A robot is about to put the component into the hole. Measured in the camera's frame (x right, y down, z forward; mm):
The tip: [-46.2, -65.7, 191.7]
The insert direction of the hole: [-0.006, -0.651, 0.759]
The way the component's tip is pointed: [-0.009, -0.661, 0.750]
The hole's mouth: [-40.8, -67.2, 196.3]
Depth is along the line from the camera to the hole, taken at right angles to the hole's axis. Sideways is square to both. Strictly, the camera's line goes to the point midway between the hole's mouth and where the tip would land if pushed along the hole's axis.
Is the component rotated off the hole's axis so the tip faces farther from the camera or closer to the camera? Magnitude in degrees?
closer, 1 deg
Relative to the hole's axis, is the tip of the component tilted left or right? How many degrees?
0 deg
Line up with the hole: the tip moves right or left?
right
